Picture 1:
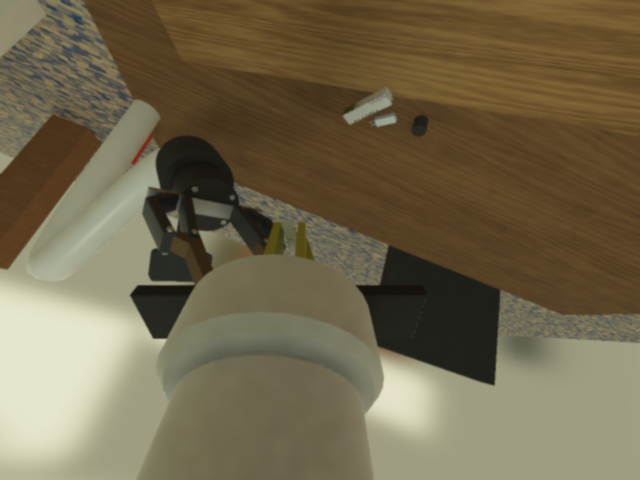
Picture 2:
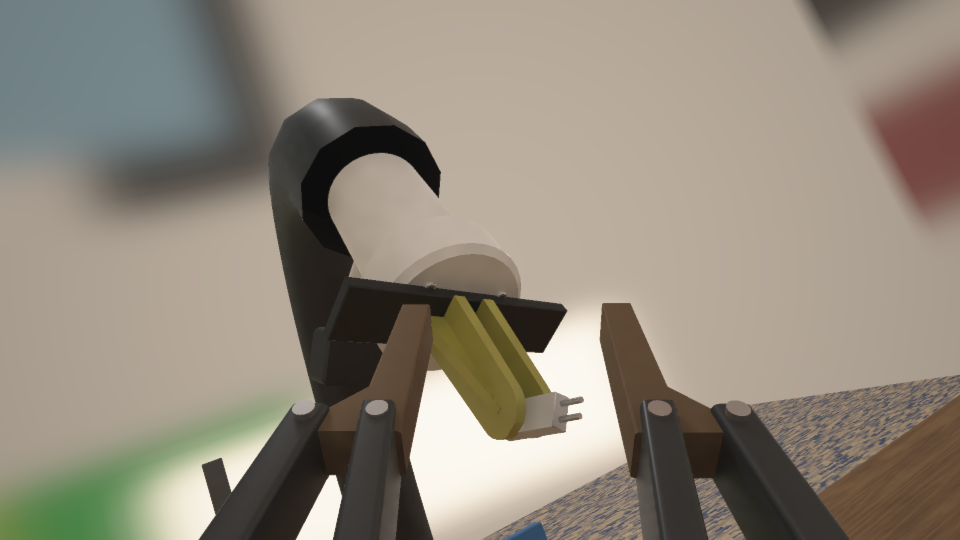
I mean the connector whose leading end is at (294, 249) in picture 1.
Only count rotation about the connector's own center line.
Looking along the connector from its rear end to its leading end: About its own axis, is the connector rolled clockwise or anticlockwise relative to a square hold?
anticlockwise
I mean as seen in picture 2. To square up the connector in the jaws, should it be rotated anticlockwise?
yes
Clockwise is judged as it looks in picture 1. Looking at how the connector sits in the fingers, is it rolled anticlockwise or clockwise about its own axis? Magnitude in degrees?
anticlockwise, 18.4°
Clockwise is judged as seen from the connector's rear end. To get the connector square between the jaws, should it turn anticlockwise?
no
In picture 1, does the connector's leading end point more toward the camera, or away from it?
away
